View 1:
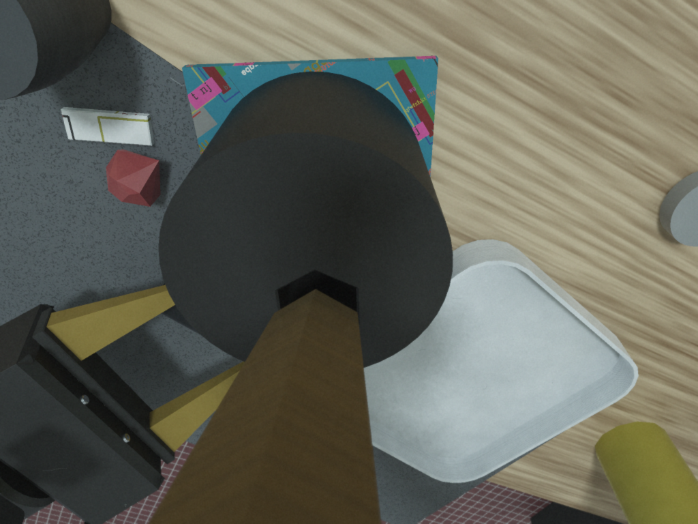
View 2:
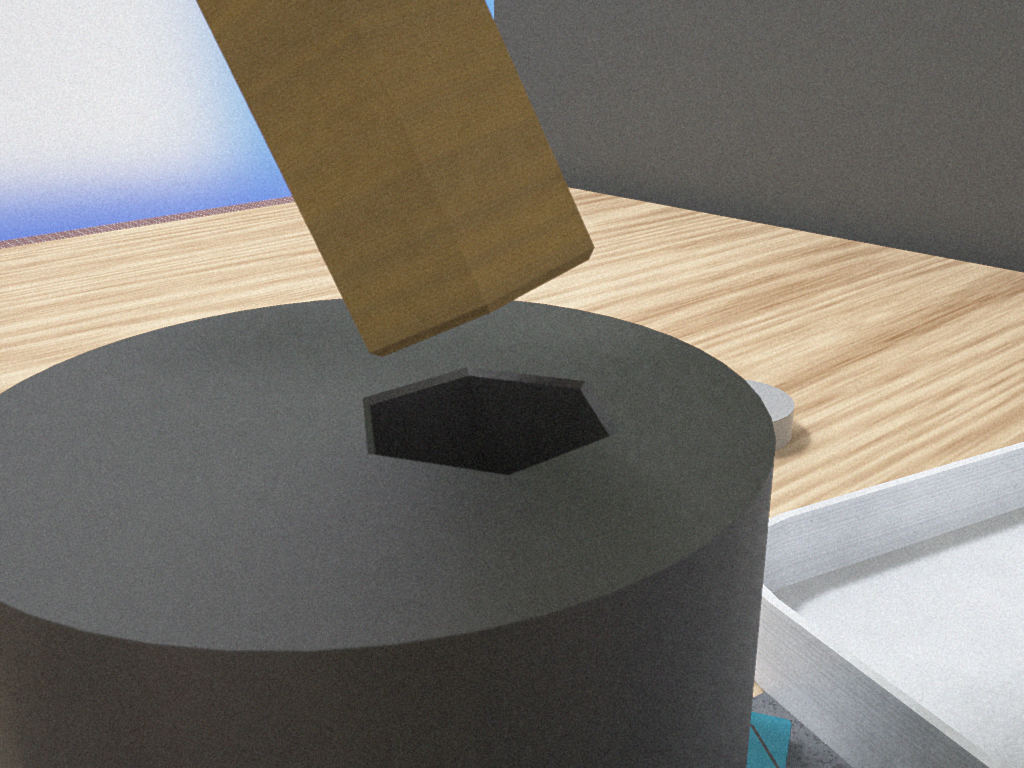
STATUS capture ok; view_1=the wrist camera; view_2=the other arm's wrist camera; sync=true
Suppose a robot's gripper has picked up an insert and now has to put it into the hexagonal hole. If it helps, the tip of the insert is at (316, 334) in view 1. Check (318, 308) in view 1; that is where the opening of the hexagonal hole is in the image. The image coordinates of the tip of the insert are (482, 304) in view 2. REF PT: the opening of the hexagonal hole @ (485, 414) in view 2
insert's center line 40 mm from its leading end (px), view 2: (352, 26)
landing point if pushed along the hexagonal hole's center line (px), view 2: (485, 414)

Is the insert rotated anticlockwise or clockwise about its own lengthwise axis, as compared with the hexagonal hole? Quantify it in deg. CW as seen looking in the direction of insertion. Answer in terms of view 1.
clockwise, 2 degrees

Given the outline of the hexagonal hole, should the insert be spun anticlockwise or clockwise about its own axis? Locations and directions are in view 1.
anticlockwise
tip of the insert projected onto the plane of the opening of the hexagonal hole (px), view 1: (318, 307)
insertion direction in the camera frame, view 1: [0.00, -0.56, 0.83]
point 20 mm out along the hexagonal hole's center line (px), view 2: (481, 278)

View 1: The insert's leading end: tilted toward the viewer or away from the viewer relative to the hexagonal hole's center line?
away

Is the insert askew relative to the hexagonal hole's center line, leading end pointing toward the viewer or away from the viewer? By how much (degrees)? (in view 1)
away, 26 degrees
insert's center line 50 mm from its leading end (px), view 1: (306, 385)
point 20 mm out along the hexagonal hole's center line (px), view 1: (315, 341)
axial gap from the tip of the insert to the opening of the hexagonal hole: 16.4 mm
